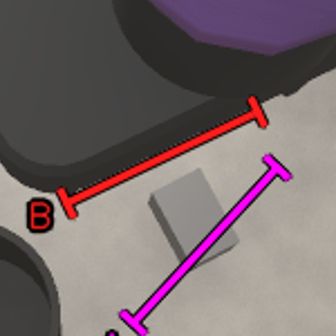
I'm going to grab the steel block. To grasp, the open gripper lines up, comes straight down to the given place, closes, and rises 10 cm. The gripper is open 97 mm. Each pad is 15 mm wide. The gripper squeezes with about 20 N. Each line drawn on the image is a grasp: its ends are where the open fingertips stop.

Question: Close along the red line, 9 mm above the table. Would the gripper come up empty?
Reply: Yes
